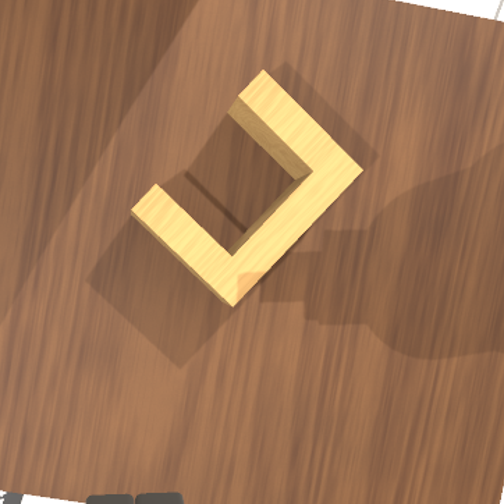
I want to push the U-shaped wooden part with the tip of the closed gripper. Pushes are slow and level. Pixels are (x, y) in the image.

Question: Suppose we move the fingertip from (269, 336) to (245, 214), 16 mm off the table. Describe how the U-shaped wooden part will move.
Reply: It slides, and turns clockwise by about 35° (seen from above).
